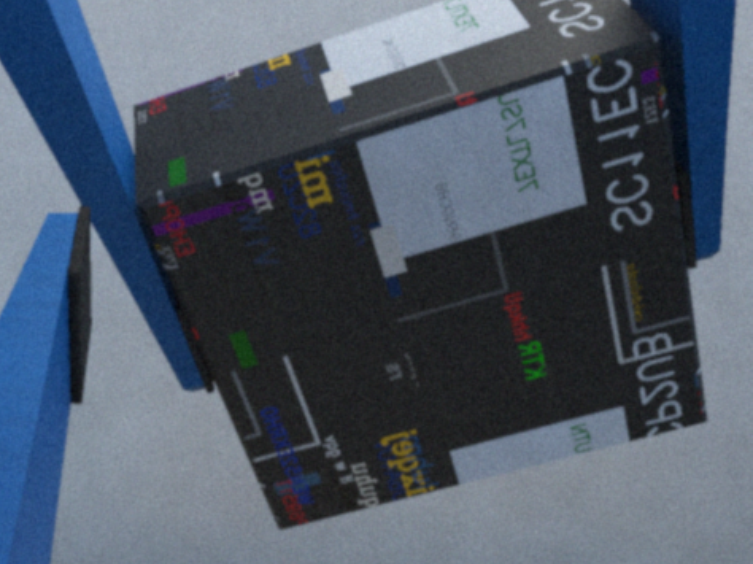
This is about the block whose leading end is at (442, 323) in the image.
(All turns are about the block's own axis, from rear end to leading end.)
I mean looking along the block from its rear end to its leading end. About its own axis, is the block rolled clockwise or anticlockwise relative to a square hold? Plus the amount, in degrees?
2° clockwise
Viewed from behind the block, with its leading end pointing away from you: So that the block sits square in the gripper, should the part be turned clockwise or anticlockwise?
anticlockwise
